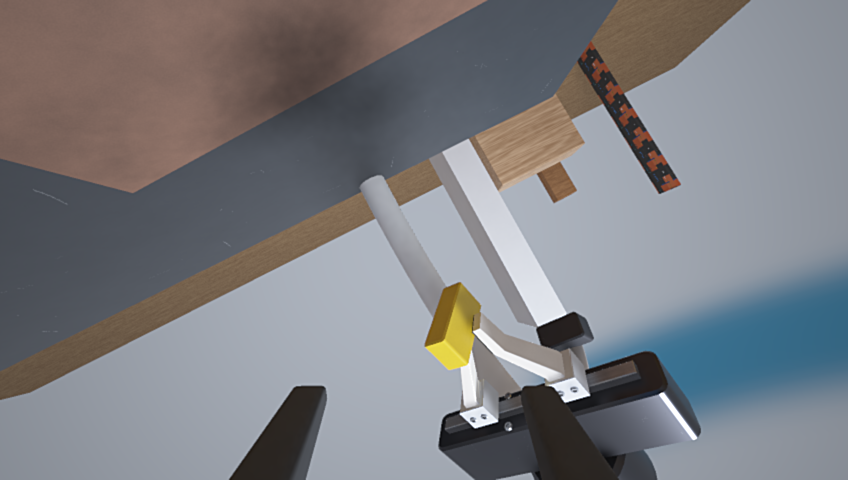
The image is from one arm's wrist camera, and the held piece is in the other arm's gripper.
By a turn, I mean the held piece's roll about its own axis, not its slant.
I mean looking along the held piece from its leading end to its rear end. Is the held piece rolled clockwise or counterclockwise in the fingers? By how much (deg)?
7.5° clockwise
